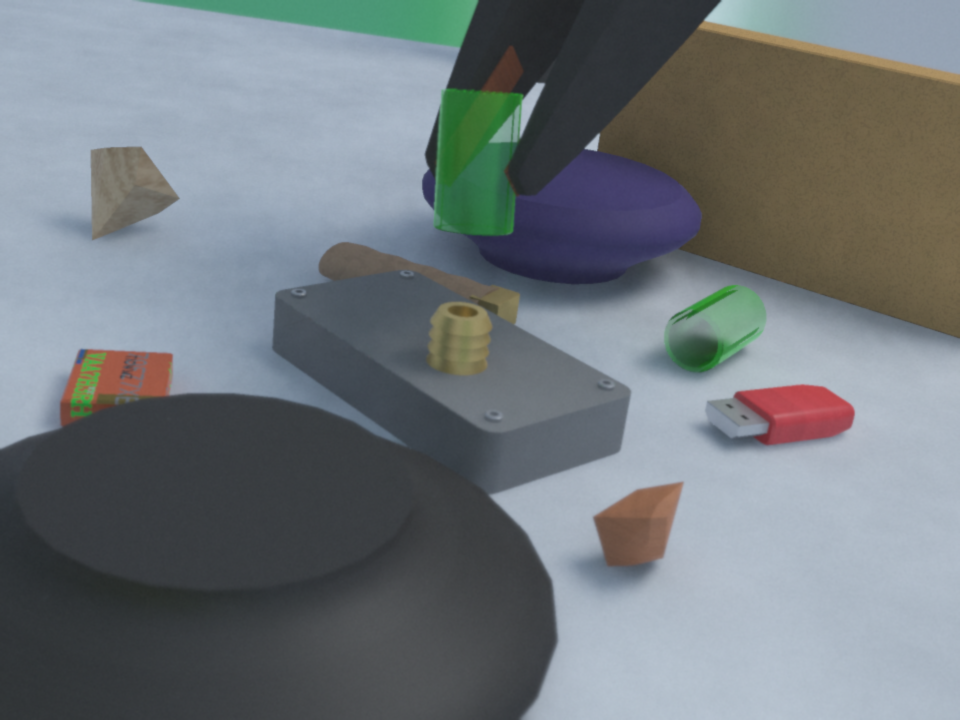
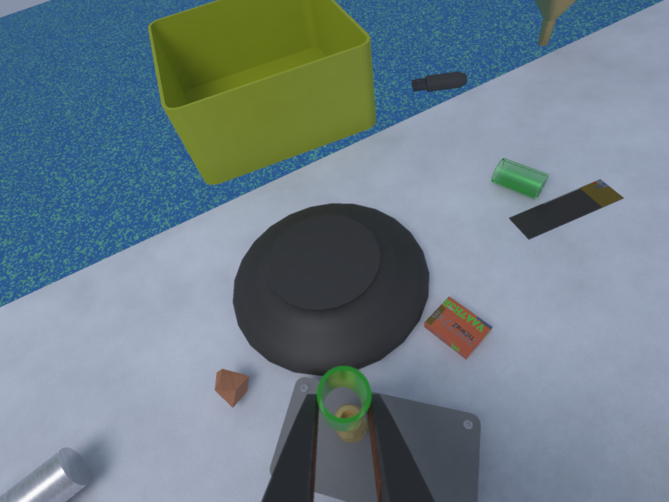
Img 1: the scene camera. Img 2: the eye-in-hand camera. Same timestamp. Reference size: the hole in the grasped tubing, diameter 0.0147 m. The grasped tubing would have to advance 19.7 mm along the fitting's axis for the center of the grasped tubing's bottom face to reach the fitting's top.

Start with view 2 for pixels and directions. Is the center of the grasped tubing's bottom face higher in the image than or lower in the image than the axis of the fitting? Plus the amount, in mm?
0.0 mm
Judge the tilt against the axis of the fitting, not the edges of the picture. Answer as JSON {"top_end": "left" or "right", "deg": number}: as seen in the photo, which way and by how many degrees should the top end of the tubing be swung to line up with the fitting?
{"top_end": "left", "deg": 8}
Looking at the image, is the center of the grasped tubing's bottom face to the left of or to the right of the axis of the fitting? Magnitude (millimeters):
0.1 mm left
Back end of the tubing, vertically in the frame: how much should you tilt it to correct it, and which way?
7°, up
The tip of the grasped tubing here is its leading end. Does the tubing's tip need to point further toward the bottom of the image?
Yes
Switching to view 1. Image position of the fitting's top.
[462, 311]
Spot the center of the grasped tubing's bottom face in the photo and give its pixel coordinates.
[473, 229]
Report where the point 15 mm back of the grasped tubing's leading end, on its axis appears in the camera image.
[477, 161]
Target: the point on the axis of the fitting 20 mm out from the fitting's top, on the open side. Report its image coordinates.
[472, 228]
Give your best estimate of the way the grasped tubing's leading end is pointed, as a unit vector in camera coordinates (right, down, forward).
[-0.07, 0.97, 0.23]
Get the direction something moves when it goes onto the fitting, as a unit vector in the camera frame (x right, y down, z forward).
[-0.12, 0.91, 0.40]
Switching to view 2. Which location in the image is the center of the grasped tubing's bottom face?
[342, 406]
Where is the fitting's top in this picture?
[348, 418]
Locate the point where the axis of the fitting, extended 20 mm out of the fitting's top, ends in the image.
[342, 406]
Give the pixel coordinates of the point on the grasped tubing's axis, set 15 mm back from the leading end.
[343, 400]
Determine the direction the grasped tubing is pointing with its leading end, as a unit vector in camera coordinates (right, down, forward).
[0.00, 0.49, 0.87]
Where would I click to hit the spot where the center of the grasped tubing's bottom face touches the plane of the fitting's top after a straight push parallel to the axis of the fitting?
[348, 418]
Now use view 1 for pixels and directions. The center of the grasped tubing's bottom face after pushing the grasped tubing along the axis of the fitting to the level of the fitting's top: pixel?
[463, 311]
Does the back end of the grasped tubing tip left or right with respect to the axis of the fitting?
Left
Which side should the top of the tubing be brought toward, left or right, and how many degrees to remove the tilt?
Right, 3°
